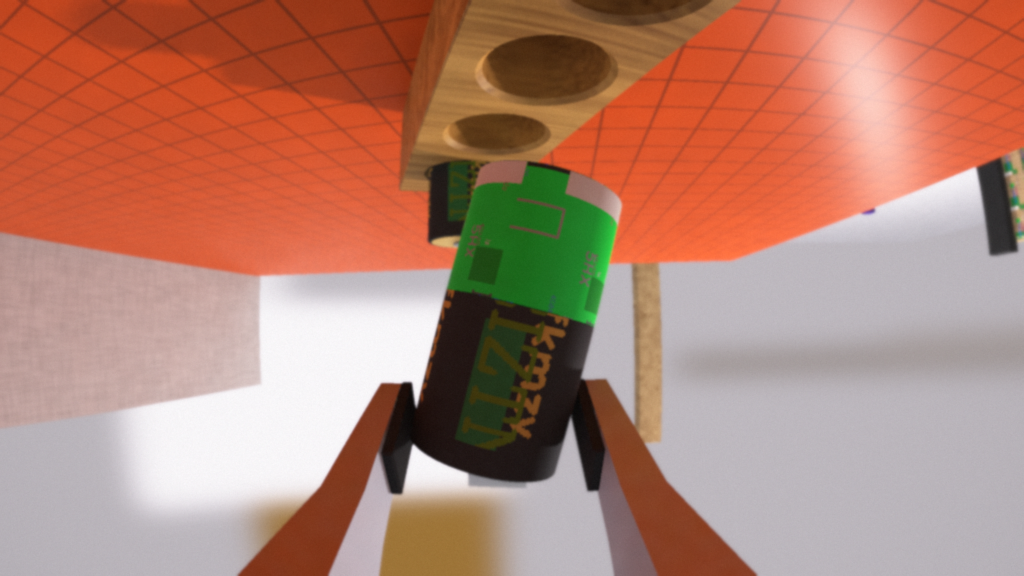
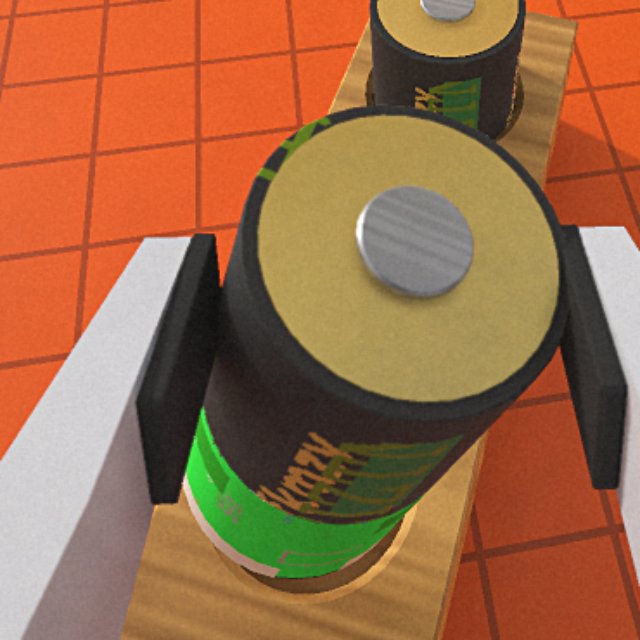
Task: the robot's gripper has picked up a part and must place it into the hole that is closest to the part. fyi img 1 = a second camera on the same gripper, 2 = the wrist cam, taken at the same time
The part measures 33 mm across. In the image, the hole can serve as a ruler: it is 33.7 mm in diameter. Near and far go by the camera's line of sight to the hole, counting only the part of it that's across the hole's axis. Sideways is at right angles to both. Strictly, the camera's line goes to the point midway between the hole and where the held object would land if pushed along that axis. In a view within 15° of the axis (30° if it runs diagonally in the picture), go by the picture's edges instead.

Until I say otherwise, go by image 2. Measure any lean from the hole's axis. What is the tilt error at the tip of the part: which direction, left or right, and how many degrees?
Left, 15°

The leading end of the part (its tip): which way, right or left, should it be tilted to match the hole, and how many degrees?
Right, 15°

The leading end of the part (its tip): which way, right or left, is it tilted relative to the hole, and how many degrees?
Left, 15°

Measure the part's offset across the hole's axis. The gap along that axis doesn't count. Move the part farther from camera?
Yes

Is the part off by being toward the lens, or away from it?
Toward the lens, 5.4 mm.
